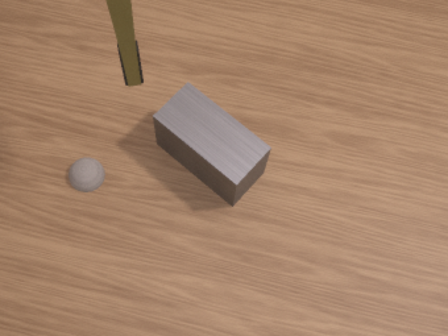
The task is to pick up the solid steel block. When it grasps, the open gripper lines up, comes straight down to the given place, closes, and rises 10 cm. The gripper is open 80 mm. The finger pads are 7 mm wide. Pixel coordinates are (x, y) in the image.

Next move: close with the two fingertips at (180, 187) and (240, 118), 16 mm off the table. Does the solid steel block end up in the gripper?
Yes.
